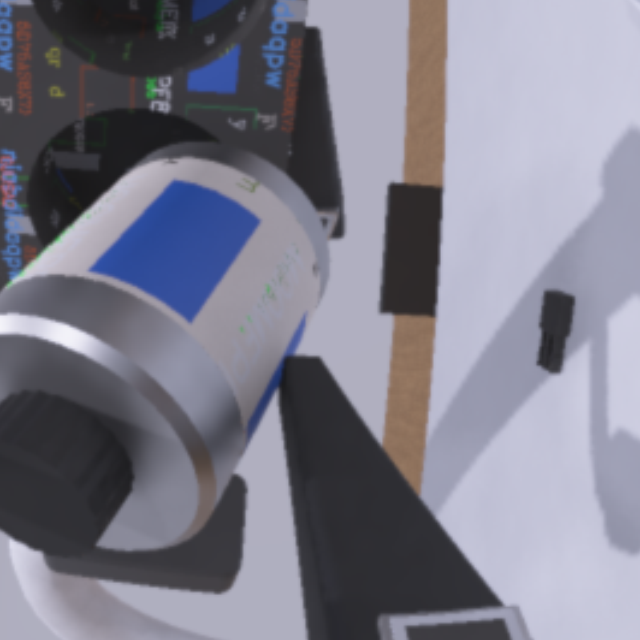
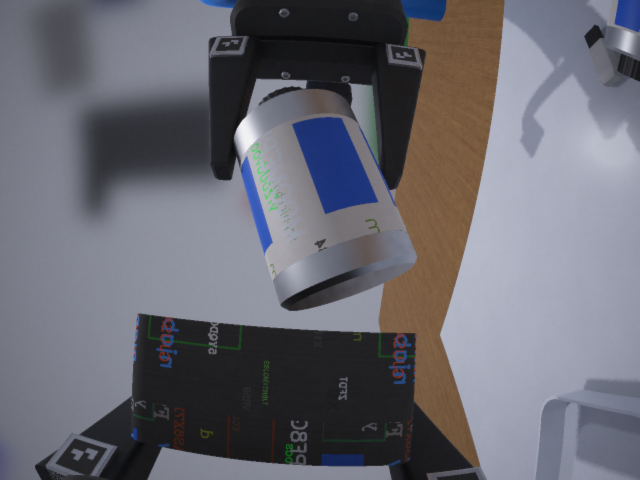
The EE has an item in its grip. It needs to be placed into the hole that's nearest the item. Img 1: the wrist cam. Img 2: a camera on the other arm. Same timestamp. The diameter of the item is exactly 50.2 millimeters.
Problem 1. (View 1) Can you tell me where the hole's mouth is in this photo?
[137, 208]
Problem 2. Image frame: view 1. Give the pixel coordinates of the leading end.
[221, 242]
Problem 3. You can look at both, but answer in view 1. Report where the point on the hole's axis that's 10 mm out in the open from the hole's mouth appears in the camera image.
[134, 232]
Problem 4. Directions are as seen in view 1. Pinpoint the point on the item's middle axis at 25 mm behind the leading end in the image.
[175, 304]
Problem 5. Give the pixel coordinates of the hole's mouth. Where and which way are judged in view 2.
[292, 330]
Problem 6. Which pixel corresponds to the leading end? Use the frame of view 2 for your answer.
[351, 289]
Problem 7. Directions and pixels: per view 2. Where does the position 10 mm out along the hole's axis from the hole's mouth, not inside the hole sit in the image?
[293, 300]
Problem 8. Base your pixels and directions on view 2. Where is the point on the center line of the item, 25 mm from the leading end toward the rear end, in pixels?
[328, 224]
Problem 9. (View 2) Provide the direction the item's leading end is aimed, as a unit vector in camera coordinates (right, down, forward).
[0.32, 0.91, -0.28]
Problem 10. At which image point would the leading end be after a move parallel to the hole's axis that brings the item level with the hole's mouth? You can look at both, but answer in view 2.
[350, 333]
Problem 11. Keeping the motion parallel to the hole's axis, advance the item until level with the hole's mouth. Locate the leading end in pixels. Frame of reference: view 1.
[220, 204]
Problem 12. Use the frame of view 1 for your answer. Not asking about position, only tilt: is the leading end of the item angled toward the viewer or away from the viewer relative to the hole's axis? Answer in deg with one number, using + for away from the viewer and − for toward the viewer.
2
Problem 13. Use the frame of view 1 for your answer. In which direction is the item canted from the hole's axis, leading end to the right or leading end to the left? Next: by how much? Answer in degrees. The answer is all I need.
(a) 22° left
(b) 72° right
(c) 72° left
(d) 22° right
d
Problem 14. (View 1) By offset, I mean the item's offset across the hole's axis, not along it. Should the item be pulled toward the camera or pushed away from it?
pushed
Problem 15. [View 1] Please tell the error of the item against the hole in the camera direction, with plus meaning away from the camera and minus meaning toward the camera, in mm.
-2.6 mm
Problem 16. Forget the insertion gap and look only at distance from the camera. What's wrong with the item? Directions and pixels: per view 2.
Too far from the camera.
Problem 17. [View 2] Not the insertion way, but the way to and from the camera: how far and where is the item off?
3.3 mm too far from the camera
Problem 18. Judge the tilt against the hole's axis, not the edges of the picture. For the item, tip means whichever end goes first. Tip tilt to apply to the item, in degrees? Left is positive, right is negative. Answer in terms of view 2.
+22°
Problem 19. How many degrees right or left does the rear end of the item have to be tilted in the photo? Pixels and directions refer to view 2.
22° right.
